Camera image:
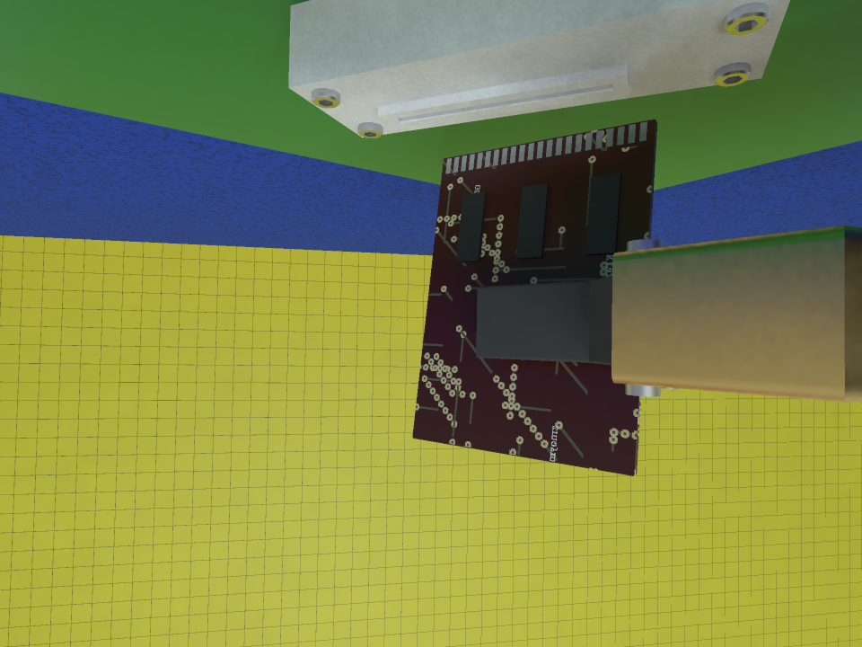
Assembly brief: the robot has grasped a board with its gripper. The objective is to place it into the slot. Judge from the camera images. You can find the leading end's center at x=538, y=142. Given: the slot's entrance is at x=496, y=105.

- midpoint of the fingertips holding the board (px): x=498, y=323
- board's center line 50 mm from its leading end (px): x=517, y=386
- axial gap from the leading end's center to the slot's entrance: 8.8 mm
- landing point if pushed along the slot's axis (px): x=539, y=99
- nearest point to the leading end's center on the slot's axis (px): x=496, y=146
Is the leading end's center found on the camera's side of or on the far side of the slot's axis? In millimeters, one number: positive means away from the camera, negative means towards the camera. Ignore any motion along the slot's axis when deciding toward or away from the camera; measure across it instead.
-1.8
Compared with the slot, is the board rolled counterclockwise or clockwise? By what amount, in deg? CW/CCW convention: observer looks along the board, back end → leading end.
counterclockwise, 11°
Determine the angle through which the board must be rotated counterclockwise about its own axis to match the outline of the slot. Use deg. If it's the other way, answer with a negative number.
-11
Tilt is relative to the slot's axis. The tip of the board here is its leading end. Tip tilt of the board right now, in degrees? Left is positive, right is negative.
-4°
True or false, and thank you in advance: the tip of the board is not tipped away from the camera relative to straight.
False
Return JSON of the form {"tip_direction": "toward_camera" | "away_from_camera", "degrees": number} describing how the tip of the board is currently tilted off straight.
{"tip_direction": "away_from_camera", "degrees": 7}
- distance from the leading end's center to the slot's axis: 8.9 mm
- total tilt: 8°
